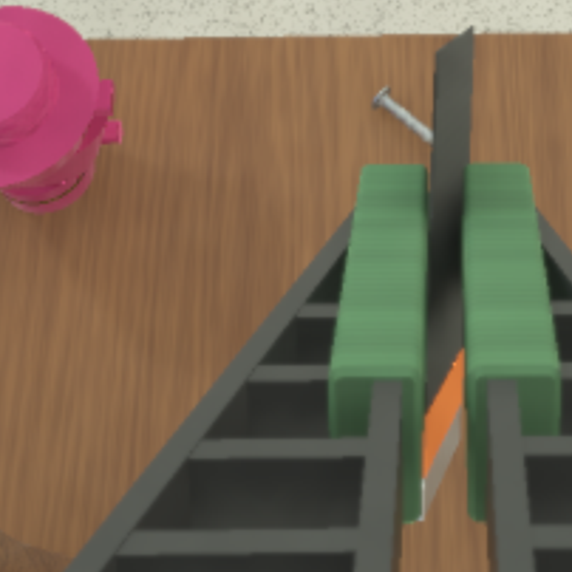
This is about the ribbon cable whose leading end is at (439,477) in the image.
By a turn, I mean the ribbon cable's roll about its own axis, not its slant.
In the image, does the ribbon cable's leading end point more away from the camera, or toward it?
away

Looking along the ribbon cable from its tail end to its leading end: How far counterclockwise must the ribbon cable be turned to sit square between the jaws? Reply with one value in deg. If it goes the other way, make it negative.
12
